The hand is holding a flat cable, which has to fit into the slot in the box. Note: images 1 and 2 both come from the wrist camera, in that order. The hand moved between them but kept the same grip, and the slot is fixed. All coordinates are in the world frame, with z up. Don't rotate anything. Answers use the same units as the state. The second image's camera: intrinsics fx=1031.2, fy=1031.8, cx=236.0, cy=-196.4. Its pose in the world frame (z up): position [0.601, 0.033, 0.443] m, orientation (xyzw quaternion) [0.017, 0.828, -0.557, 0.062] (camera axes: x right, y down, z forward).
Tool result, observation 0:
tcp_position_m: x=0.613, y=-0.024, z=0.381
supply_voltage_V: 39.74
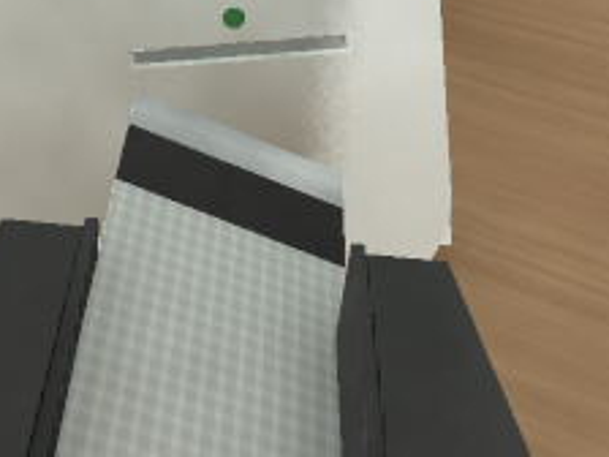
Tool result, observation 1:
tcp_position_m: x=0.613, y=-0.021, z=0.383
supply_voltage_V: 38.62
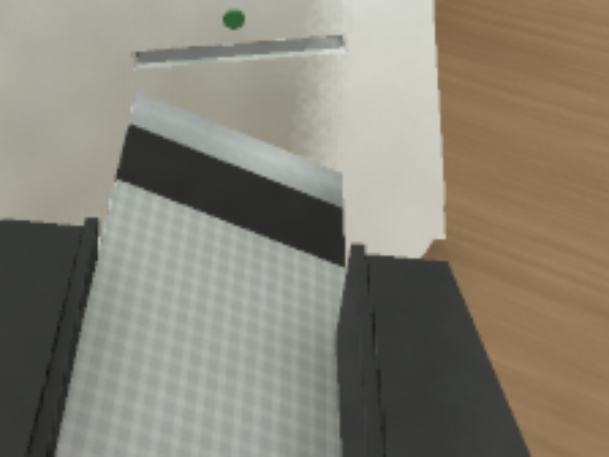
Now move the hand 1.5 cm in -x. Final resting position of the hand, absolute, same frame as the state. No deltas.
x=0.598, y=-0.021, z=0.383

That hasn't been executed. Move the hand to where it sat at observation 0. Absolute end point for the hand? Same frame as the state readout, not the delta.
x=0.613, y=-0.024, z=0.381
